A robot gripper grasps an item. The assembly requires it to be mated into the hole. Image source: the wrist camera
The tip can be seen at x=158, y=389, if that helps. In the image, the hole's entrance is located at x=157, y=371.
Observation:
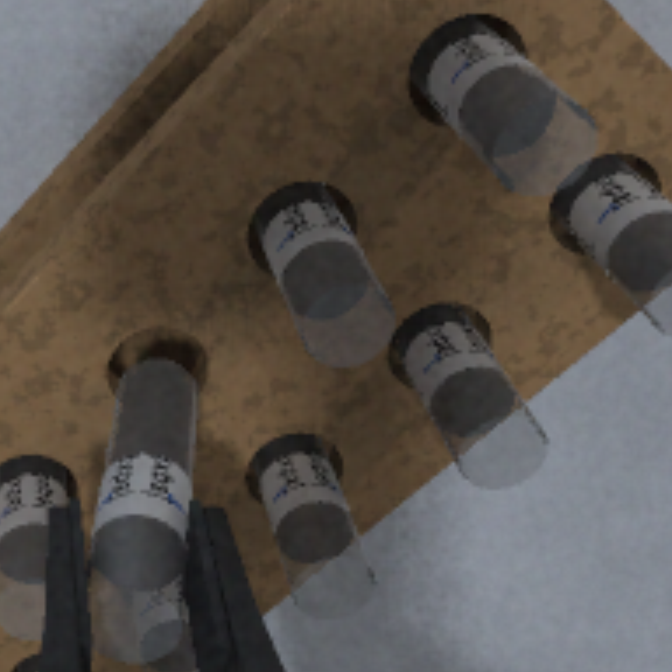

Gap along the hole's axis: 6.9 mm
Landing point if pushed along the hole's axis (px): x=152, y=361
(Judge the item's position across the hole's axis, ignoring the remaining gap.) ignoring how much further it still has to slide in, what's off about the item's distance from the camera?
it's too close
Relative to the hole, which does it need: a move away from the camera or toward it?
away
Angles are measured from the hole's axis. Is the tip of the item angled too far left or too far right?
Too far right
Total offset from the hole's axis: 1.7 mm
